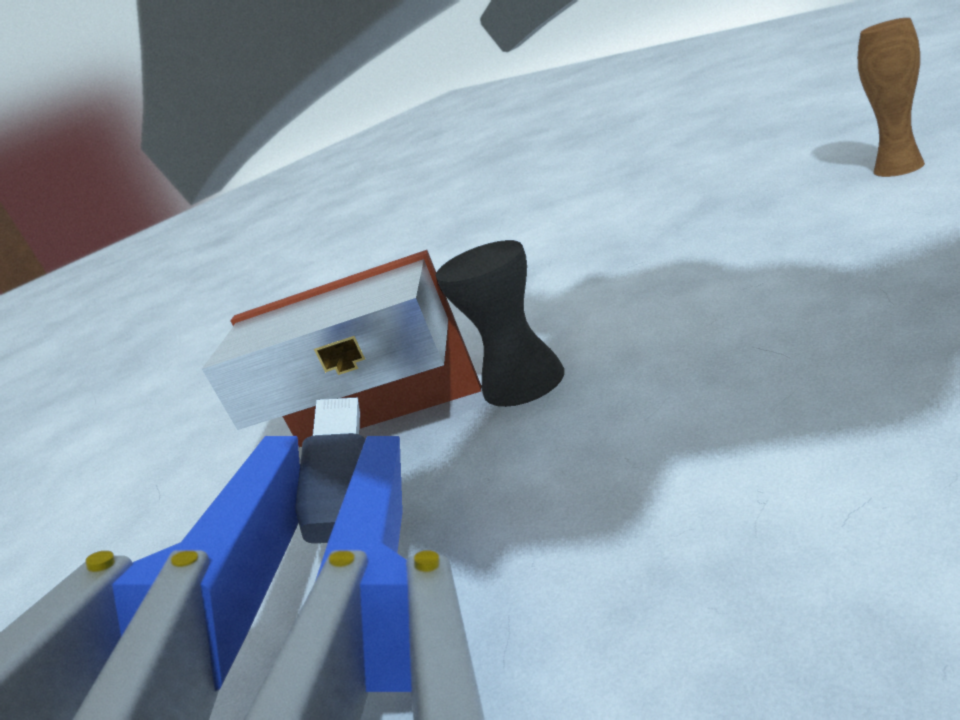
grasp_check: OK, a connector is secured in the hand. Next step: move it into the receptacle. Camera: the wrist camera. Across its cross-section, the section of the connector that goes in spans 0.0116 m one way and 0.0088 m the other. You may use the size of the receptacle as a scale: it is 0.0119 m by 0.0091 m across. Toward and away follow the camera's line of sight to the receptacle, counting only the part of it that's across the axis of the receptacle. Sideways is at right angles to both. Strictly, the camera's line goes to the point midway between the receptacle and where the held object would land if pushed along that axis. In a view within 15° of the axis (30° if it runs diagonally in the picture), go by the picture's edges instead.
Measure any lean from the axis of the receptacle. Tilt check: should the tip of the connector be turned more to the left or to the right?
right
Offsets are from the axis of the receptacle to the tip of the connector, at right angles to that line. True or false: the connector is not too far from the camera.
False
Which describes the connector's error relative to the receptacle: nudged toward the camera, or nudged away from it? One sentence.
It's nudged away from the camera.
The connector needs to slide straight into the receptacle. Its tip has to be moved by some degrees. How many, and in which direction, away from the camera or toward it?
15.1 degrees, away from the camera.
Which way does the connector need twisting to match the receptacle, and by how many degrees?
Counterclockwise, 19.2°
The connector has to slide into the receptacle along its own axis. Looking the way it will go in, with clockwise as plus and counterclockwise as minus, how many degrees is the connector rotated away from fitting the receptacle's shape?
+19.2°
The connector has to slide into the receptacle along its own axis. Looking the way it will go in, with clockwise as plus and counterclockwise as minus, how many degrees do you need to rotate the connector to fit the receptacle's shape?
-19.2°
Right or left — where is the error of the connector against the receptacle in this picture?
Right
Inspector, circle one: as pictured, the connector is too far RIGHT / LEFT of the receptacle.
Right
